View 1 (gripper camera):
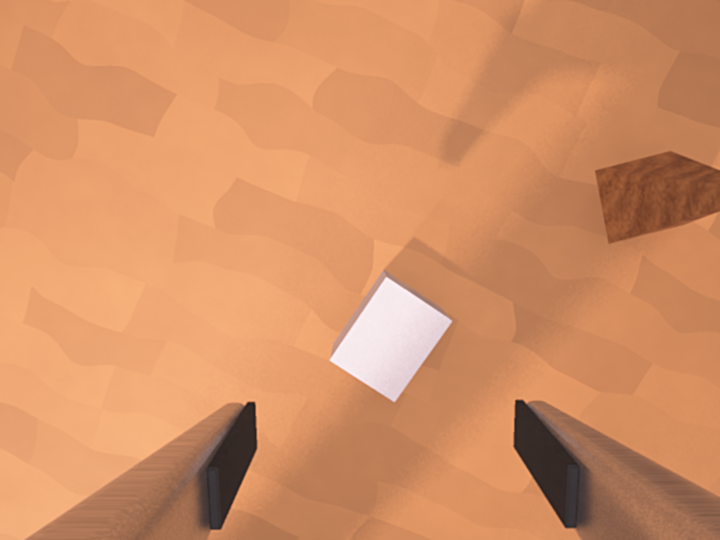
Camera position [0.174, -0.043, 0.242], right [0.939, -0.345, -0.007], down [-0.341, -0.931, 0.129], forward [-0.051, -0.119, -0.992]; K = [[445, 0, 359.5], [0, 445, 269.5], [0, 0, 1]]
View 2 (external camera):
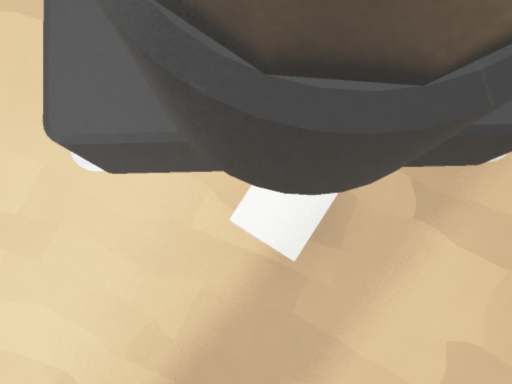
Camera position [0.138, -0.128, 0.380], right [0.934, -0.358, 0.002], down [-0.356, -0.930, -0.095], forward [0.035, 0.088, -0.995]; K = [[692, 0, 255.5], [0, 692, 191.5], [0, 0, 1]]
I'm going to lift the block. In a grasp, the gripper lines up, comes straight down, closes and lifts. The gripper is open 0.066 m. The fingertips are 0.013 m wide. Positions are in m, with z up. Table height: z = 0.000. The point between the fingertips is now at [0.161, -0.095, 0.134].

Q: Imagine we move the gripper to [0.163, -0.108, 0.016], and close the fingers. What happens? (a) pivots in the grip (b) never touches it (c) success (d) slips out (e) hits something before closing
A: c

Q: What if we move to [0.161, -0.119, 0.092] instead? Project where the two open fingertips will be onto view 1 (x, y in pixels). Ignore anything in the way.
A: [308, 427] and [494, 426]

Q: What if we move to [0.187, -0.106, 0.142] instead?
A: [370, 445] and [648, 444]
